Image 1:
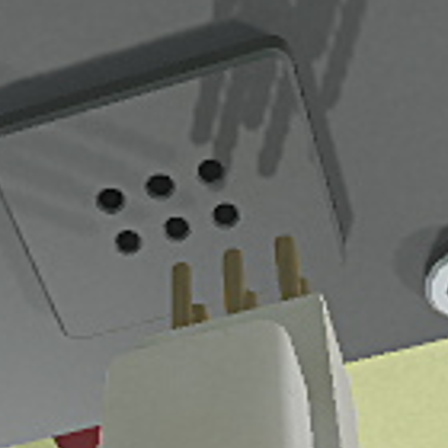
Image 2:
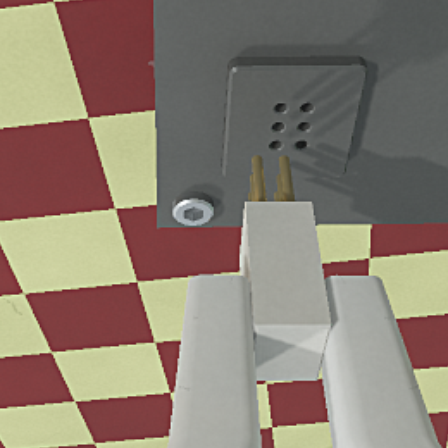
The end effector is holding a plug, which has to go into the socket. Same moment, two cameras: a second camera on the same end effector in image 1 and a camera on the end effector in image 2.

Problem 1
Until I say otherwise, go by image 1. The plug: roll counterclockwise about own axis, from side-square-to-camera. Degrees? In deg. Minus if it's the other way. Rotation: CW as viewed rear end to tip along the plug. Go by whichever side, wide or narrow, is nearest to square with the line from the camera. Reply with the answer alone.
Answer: 13

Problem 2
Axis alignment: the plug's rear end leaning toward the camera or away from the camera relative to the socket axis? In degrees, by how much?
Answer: away, 1°

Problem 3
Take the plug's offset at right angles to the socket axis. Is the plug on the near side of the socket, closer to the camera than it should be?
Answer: No

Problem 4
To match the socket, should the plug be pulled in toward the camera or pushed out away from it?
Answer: Pulled in

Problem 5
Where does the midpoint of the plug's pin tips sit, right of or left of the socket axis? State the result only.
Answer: right

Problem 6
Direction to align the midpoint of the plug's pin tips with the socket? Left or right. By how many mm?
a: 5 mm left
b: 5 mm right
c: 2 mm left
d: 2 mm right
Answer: a
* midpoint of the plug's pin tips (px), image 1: [240, 278]
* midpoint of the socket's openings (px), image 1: [168, 208]
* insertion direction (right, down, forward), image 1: [0.00, -0.67, 0.74]
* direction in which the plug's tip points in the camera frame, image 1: [0.00, -0.69, 0.72]
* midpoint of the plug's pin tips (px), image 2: [268, 177]
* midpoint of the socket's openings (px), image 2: [291, 127]
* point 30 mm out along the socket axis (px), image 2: [327, 326]
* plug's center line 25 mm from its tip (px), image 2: [287, 348]
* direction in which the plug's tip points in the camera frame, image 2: [-0.01, -0.67, 0.75]
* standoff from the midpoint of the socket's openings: 5 mm
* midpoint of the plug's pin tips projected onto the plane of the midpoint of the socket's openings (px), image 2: [264, 147]
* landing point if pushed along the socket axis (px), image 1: [237, 233]

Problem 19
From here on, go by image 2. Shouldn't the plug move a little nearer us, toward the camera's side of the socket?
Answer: Yes

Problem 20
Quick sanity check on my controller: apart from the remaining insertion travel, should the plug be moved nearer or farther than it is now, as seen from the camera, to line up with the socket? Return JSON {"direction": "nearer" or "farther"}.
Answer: {"direction": "nearer"}
